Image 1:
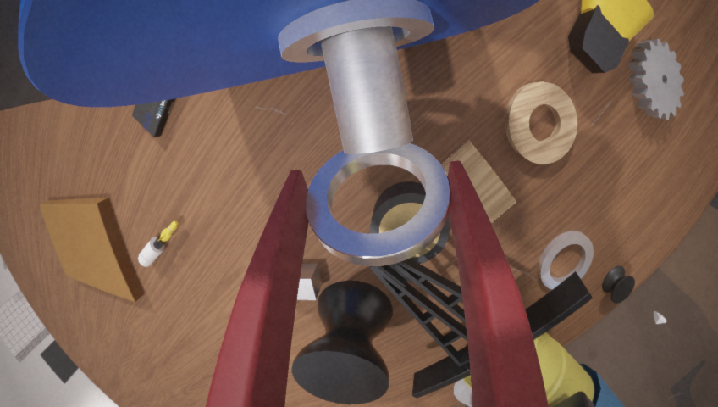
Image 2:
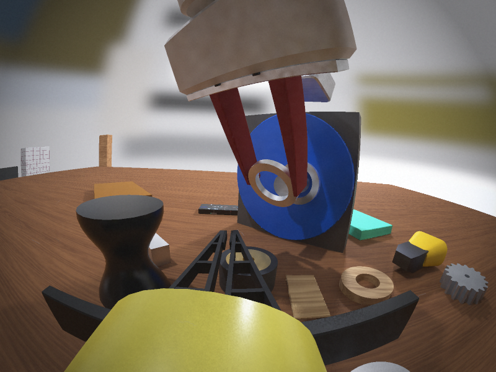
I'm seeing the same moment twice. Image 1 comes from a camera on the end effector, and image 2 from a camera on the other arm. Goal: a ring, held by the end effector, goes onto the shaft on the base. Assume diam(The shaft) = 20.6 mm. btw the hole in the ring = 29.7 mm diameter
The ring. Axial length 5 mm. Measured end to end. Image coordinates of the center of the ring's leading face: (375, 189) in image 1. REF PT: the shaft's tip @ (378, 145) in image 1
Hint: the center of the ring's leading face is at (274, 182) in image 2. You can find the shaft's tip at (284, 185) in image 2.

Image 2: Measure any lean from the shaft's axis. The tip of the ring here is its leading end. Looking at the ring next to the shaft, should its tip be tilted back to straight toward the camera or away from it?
Its tip should be tilted back away from the camera.

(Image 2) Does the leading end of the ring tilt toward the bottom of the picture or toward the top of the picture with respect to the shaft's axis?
up

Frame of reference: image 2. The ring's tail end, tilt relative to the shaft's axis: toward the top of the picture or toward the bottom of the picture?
down

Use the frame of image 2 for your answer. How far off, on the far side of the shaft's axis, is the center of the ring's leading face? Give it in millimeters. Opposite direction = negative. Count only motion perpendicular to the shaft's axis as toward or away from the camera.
2

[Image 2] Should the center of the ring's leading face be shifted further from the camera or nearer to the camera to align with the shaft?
nearer

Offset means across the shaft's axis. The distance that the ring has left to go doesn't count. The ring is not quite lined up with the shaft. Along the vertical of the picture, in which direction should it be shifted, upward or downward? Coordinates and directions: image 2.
Downward
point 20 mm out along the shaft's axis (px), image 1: (389, 208)
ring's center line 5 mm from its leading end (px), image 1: (378, 199)
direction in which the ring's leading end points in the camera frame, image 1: [-0.20, -0.57, -0.79]
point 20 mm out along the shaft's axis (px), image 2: (272, 188)
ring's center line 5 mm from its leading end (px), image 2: (271, 186)
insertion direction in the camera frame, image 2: [0.61, -0.09, 0.79]
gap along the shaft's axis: 12 mm
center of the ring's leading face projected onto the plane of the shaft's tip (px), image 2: (281, 181)
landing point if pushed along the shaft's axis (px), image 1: (367, 149)
